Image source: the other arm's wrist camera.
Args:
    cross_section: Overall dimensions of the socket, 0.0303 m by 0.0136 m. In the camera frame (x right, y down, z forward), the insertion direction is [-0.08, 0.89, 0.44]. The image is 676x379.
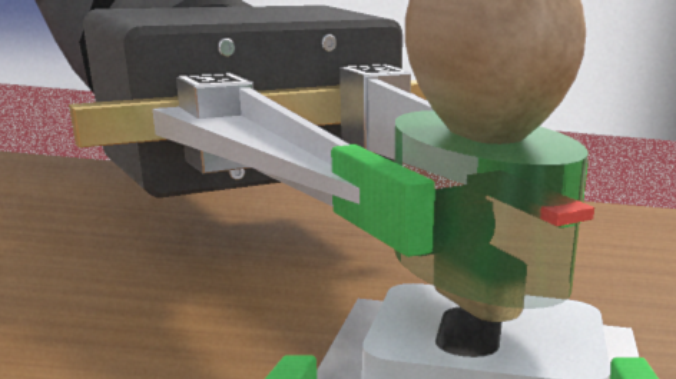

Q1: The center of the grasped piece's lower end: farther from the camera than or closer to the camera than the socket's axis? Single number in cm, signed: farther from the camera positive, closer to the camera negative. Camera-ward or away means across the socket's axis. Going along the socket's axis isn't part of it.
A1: 0.54
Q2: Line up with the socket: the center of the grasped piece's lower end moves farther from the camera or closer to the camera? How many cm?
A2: closer, 0.54 cm
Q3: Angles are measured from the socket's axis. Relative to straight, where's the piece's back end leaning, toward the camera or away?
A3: It's leaning toward the camera.
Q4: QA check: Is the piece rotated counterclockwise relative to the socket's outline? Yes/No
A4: Yes
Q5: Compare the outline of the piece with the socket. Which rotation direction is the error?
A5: Counterclockwise
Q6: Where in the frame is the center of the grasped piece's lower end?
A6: [476, 299]
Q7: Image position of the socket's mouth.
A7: [469, 330]
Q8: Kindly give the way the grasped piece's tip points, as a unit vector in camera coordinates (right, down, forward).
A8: [-0.03, 0.87, 0.48]
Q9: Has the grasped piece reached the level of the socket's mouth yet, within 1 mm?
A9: no
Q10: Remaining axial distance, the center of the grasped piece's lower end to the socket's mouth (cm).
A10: 0.57 cm
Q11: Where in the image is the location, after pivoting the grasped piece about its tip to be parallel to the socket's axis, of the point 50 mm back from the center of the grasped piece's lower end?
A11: [498, 81]
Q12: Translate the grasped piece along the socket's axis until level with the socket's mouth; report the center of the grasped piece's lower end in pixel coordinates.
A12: [474, 322]
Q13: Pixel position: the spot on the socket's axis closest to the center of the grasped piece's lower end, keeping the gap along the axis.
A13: [472, 307]
